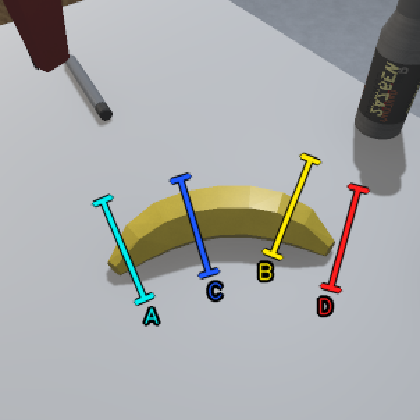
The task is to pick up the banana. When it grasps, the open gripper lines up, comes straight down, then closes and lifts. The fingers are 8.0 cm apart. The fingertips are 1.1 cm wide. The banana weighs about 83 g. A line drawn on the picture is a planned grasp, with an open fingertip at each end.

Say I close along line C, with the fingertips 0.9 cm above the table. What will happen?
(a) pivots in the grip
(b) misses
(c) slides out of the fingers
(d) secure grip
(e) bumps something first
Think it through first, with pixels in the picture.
Open fingertips: (180, 178) and (209, 273)
Way in: clear.
The fingers overlap it by 2.2 cm from their tips.
Width at the pads: 3.5 cm
Once gripped, the pads press on it head-on.
Weight: about 83 g
Center of mass: (220, 221), 1.9 cm horizontally from the middle of where it's gripped
The pads can hold that.
Answer: d
